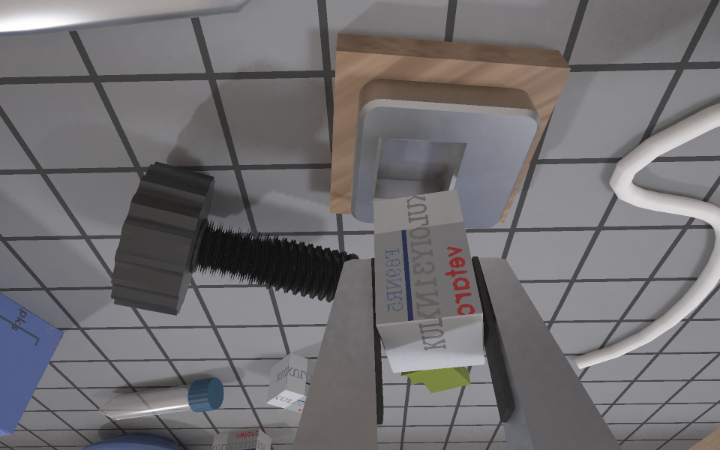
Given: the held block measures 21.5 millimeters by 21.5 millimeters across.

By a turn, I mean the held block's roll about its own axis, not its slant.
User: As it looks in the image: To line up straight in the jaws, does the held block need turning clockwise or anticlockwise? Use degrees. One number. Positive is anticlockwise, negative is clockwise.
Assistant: -11
